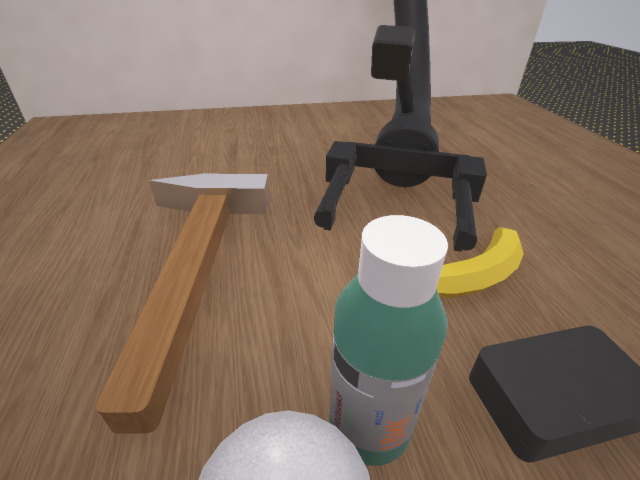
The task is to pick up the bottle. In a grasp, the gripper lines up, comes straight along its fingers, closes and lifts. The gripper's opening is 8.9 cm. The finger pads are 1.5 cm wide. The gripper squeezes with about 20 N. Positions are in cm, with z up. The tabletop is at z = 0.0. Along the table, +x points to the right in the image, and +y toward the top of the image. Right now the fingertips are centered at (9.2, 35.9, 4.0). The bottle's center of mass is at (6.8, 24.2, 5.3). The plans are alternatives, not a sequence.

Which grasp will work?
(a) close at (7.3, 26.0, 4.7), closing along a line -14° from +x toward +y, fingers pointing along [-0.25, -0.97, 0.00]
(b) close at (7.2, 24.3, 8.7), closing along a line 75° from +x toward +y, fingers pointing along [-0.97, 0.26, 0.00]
(b)

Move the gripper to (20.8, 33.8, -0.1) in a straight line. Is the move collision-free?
No

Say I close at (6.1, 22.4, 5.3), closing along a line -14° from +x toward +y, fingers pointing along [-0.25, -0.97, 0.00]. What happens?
It's held firmly, and lifts cleanly.

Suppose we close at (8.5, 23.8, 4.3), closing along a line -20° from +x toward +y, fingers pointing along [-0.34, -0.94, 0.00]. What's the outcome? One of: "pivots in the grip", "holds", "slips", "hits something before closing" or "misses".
hits something before closing

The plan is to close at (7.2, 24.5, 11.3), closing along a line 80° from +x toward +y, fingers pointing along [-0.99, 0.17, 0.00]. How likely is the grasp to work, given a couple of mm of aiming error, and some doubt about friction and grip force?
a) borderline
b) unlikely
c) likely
a

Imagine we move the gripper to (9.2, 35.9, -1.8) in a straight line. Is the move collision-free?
No
